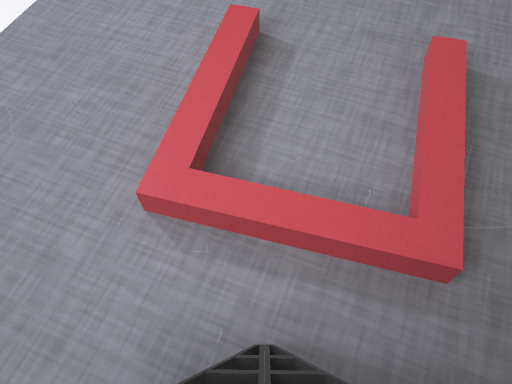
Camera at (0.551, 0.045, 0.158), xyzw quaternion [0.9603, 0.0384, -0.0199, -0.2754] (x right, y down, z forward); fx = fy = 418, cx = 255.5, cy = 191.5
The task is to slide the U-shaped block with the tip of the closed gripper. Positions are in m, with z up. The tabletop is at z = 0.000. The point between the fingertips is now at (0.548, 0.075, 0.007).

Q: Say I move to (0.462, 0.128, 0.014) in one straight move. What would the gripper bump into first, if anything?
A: Nothing

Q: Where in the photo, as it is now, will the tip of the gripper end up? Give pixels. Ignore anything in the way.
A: (63, 194)
